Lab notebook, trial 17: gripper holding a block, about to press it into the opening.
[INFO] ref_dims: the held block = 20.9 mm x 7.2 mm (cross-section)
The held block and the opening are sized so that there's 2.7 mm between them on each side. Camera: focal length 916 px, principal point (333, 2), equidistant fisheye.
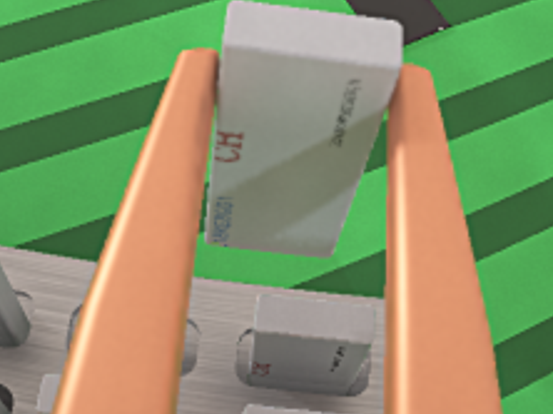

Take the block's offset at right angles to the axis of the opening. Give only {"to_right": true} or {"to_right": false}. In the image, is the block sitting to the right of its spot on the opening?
{"to_right": true}
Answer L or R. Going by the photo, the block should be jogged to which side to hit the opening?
L
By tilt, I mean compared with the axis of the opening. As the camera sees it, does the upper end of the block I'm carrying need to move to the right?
No
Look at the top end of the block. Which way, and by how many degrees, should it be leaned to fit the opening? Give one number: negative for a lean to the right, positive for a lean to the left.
+2.6°
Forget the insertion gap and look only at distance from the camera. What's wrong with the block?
Too far from the camera.
